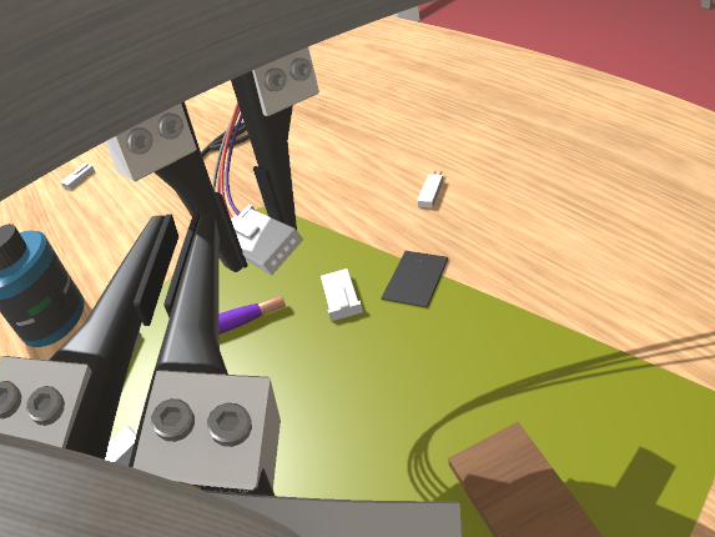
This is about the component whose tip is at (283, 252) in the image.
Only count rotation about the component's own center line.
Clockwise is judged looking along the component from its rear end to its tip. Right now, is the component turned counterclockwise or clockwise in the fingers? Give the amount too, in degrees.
19.7° clockwise
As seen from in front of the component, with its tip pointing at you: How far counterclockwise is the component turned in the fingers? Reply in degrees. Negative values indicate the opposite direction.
19.7
